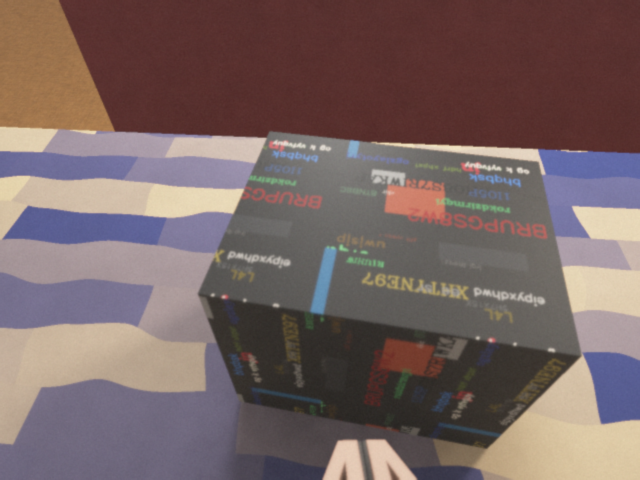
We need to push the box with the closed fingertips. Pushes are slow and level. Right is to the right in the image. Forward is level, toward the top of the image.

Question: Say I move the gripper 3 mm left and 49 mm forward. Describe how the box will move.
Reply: It slides, and turns clockwise by about 10° (seen from above).
